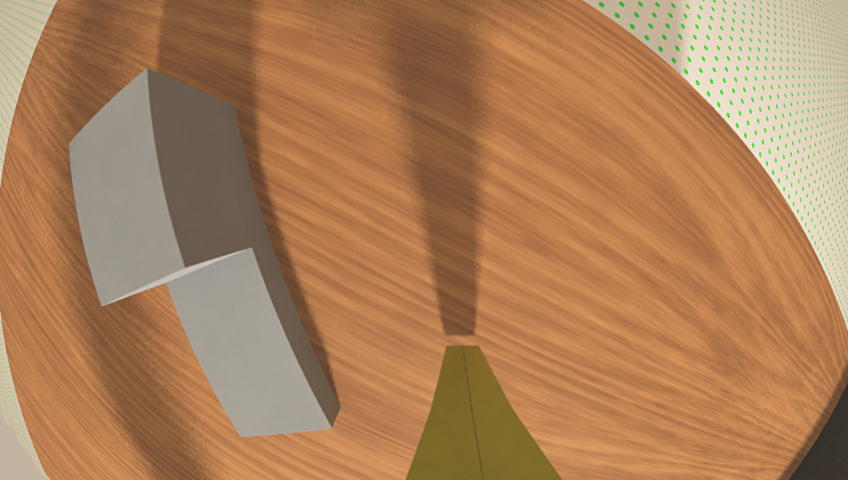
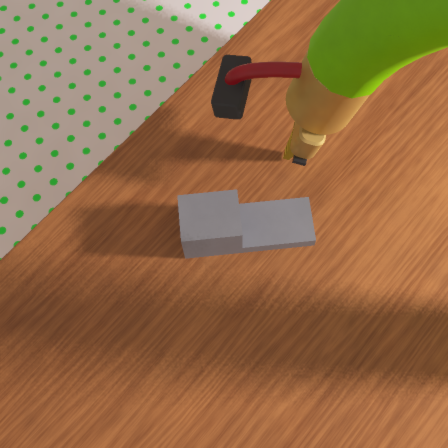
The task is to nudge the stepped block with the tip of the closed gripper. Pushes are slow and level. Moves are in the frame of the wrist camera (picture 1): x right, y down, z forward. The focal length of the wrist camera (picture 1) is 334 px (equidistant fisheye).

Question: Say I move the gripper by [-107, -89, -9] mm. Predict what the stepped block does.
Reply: It slides, and turns counterclockwise by about 35° (seen from above).

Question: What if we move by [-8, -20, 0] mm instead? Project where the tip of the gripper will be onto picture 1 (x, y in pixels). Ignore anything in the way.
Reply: [441, 301]

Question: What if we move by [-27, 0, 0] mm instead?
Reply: [393, 351]

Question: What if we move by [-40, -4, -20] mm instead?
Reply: [349, 357]
